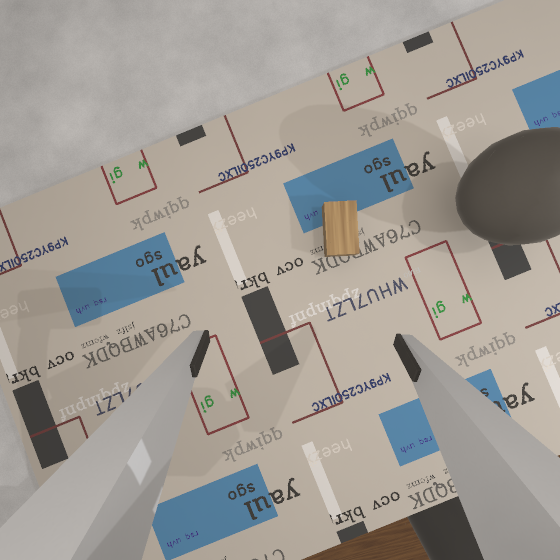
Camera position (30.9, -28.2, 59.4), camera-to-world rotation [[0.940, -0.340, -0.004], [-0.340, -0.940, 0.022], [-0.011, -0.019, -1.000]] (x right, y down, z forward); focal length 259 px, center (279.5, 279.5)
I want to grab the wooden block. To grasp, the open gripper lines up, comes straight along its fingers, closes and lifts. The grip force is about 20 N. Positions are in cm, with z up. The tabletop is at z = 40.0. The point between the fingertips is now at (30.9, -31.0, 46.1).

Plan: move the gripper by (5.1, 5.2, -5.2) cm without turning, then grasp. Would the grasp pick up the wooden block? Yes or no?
Yes

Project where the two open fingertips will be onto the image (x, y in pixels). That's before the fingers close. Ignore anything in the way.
(273, 229) and (405, 230)

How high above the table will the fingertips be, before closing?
0.8 cm

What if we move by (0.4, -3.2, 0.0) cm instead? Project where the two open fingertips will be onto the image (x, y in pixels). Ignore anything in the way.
(237, 391) and (423, 395)

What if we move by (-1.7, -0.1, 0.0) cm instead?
(178, 349) and (363, 352)

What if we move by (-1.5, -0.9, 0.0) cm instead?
(188, 361) and (373, 365)
